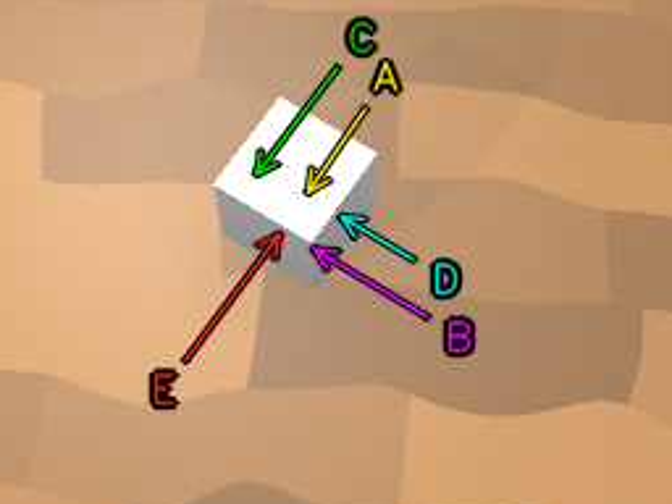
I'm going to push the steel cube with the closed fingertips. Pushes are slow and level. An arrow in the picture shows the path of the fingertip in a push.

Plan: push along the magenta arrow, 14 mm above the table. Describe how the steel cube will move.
It slides, and turns clockwise by about 15° (seen from above).
